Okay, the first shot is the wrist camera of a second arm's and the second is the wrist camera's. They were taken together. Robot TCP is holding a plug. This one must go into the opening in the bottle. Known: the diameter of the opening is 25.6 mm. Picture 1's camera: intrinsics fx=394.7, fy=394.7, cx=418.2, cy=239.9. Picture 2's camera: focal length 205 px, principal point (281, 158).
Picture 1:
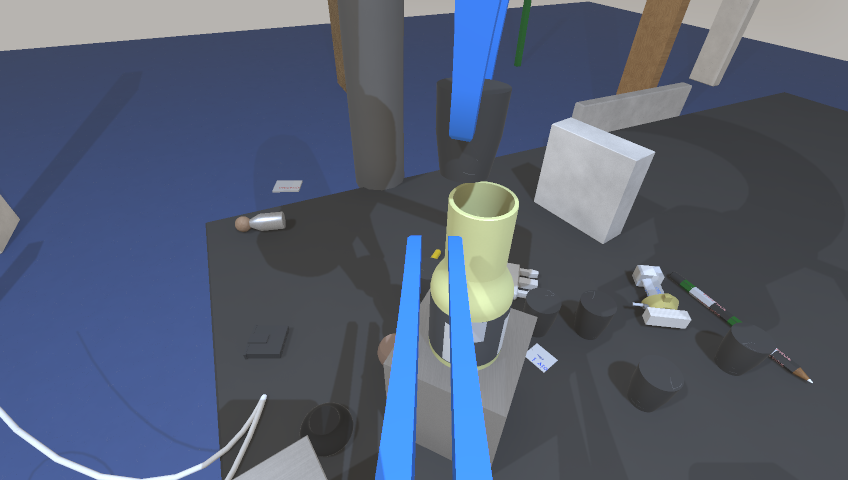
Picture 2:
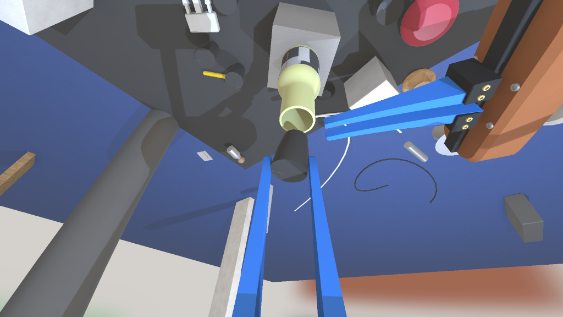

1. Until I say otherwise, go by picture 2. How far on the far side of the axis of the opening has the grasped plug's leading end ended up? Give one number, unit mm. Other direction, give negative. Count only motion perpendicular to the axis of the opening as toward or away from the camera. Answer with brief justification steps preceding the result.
Picture 2: leading end at (295, 138), opening at (297, 121)
Picture 1: leading end at (464, 172), opening at (483, 199)
Let g be the gap along the axis, d the offset away from picture 2's camera, and s the offset to the right in picture 2
s ≈ -0.4 mm
In picture 2 it looks 14.1 mm out along the axis: 0.64 g + 0.77 d = 14.1
In picture 1 it looks -9.2 mm across the axis (right is positive): -1.0 d - 0.1 s = -9.2
Solving: g = 10.9 mm, d = 9.2 mm
Final answer: 9.2
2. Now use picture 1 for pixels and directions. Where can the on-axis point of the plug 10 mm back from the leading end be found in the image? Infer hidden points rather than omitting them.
(466, 148)
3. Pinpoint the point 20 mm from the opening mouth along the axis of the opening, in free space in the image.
(489, 155)
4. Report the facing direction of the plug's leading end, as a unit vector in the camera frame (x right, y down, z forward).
[-0.04, 0.83, 0.55]
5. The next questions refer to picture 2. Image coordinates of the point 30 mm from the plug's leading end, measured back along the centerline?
(289, 167)
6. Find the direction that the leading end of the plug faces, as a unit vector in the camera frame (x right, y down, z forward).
[0.20, -0.75, 0.63]
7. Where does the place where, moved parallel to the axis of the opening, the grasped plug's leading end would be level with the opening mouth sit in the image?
(296, 129)
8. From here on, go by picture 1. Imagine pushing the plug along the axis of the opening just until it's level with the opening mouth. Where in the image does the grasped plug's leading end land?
(462, 194)
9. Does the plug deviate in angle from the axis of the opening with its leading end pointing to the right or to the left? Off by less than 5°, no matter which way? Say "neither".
neither
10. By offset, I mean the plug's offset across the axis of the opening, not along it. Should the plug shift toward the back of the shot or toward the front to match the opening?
Toward the front
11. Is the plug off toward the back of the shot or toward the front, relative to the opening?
Toward the back
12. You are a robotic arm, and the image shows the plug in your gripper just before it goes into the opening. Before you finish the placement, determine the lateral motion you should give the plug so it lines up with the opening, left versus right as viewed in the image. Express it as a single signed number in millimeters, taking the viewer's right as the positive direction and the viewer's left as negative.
+9.1 mm
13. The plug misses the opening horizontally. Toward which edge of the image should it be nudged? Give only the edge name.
right
